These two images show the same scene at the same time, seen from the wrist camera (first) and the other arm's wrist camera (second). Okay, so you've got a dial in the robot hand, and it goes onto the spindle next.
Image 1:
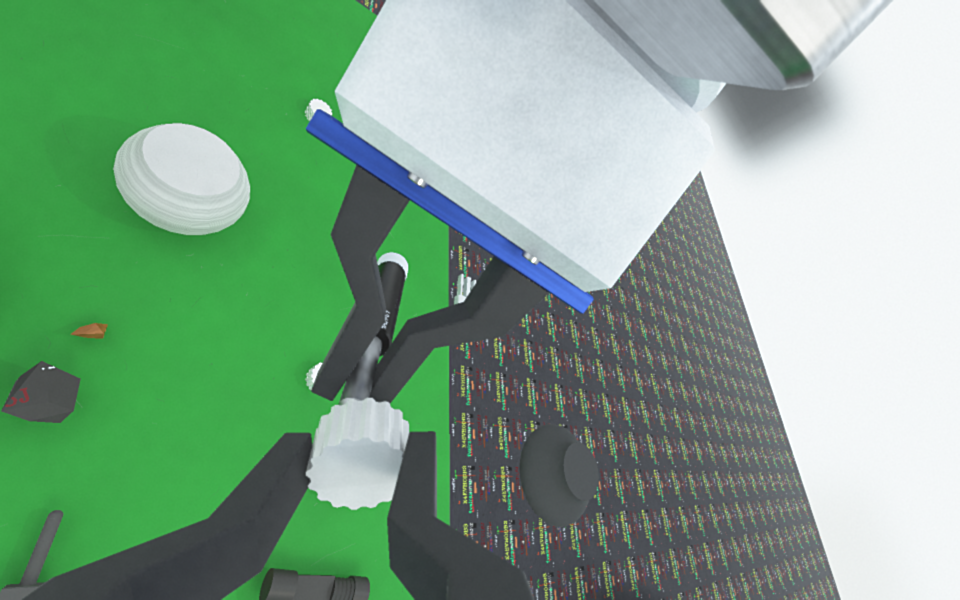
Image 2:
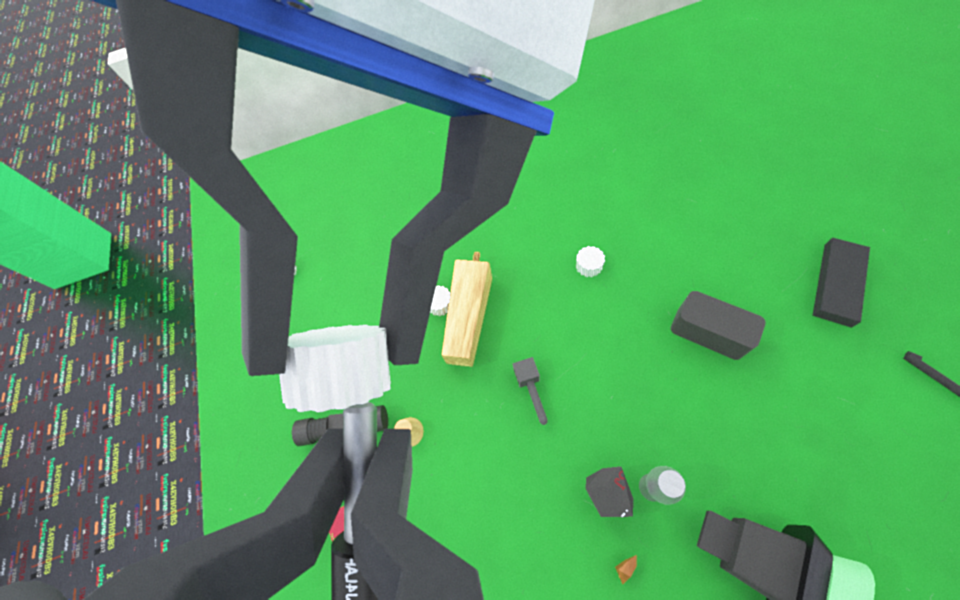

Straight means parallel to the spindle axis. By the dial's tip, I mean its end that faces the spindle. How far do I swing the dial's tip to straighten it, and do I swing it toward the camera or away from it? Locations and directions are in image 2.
4.3°, toward the camera
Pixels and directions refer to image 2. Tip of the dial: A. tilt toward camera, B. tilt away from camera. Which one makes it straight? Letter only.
A
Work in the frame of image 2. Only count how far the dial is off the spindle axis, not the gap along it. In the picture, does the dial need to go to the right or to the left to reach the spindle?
It needs to go to the right.
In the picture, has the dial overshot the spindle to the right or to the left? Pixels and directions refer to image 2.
It has overshot to the left.
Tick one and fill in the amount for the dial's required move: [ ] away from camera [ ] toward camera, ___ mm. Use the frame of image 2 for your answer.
Toward camera, 5.0 mm
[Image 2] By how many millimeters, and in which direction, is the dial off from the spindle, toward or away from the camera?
5.0 mm away from the camera
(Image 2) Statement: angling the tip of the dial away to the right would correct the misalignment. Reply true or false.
false
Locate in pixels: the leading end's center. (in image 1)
(363, 433)
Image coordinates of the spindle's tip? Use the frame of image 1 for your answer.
(351, 410)
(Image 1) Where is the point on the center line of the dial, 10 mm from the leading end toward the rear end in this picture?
(360, 462)
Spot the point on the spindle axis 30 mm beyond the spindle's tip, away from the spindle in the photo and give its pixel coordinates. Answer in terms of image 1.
(320, 517)
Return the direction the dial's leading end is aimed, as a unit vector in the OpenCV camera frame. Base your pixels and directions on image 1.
[-0.17, -0.45, 0.88]
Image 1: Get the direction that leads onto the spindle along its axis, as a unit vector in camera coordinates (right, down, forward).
[-0.06, -0.49, 0.87]
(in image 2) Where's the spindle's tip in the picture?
(360, 404)
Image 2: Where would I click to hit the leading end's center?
(339, 392)
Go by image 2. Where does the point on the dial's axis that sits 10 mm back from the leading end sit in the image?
(334, 350)
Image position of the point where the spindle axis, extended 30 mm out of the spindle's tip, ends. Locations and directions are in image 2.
(359, 273)
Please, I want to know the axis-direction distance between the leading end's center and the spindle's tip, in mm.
2.1
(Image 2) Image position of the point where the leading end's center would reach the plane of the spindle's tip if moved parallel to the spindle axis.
(339, 400)
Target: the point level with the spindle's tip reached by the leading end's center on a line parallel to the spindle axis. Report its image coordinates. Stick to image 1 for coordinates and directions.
(365, 427)
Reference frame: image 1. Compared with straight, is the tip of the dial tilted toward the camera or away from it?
The tip is tilted 4.2° away from the camera.
